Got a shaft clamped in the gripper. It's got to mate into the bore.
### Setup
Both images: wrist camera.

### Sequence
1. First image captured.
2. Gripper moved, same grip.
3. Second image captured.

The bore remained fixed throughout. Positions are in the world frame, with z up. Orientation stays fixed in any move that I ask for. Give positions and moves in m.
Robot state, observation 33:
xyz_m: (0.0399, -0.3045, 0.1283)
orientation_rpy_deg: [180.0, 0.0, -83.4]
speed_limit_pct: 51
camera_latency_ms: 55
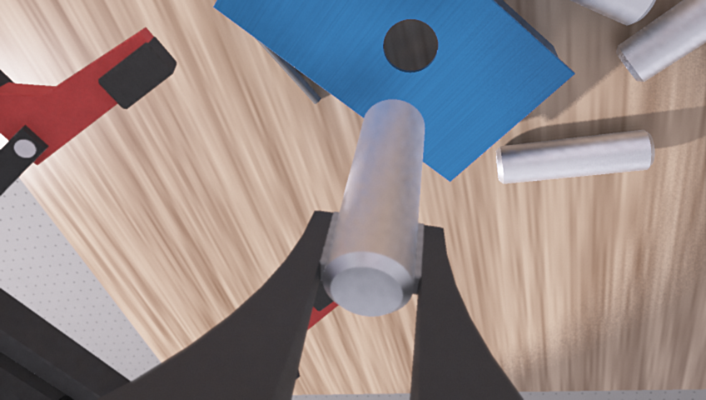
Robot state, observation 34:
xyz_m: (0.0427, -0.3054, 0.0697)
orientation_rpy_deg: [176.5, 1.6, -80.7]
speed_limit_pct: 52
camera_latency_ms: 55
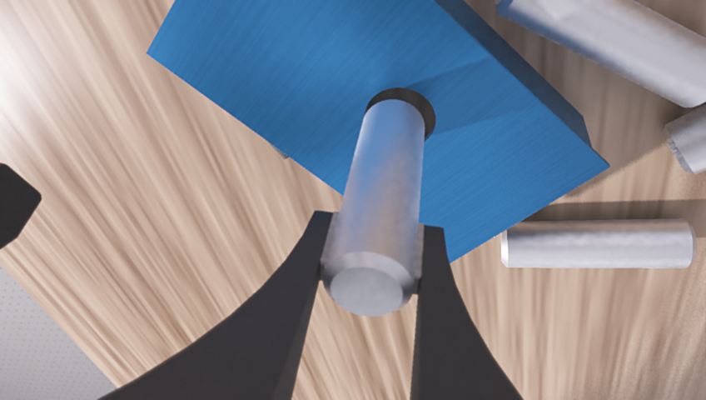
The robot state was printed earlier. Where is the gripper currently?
(0.0427, -0.3054, 0.0697)
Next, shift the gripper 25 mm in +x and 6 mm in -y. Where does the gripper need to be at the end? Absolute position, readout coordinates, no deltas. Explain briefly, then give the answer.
Now at (0.0427, -0.3054, 0.0697)
Move by (0.0250, -0.0060, 0.0000)
x: 0.0427 + 0.0250 = 0.0677
y: -0.3054 - 0.0060 = -0.3114
z: 0.0697 + 0.0000 = 0.0697
=> (0.0677, -0.3114, 0.0697)
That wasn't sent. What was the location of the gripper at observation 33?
(0.0399, -0.3045, 0.1283)
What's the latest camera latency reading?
55 ms
